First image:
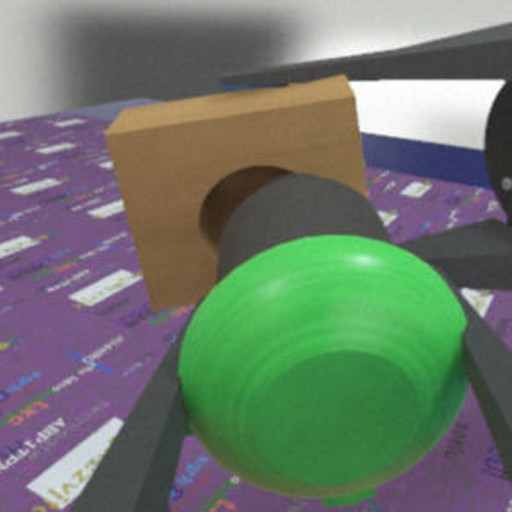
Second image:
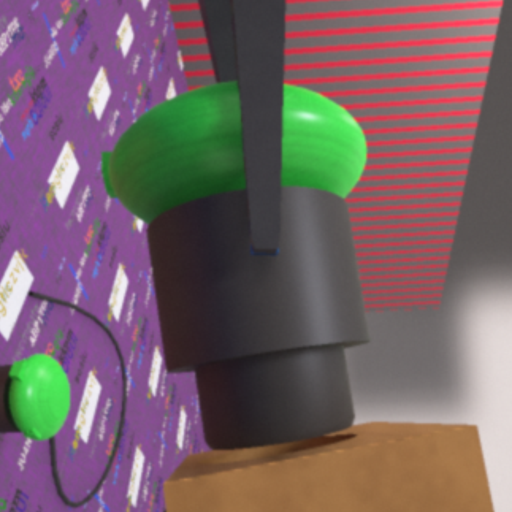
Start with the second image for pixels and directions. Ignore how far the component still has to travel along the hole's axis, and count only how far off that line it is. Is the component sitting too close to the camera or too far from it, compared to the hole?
Too close
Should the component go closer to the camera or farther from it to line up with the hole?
Farther
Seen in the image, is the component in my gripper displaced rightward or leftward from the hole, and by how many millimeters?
Rightward, 1.0 mm
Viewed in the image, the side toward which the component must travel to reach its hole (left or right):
Left
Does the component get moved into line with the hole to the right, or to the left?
left
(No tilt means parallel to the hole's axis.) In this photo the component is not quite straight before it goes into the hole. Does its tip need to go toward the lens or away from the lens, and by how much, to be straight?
Toward the lens, 3°
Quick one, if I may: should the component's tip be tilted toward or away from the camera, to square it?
Toward
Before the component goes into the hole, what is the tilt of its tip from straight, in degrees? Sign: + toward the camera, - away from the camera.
-3°
